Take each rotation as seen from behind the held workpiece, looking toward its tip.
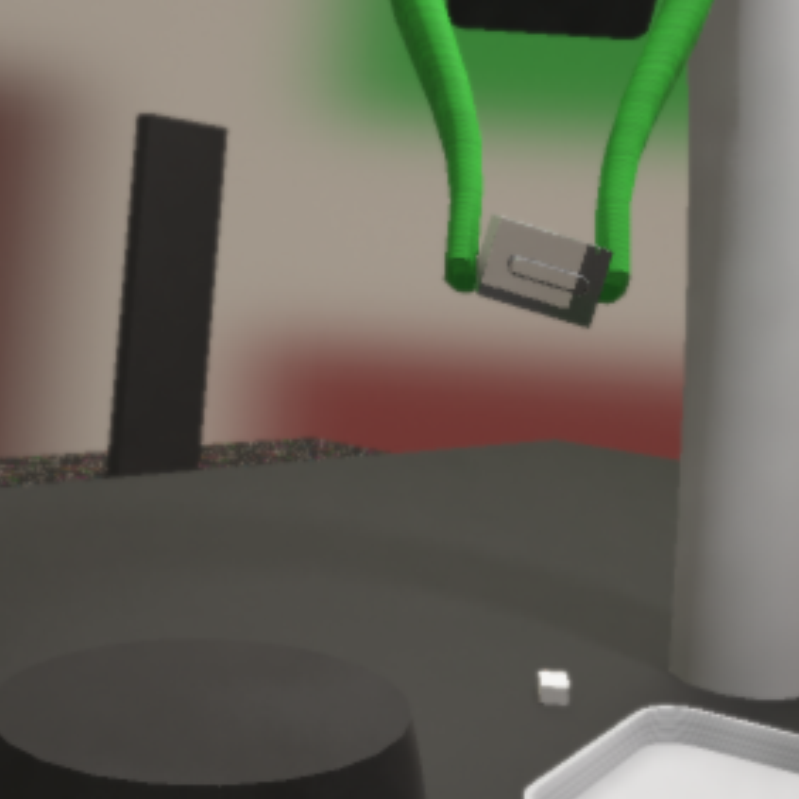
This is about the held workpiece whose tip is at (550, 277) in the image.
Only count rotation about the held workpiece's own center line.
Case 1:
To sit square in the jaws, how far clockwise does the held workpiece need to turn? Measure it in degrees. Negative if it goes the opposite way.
13
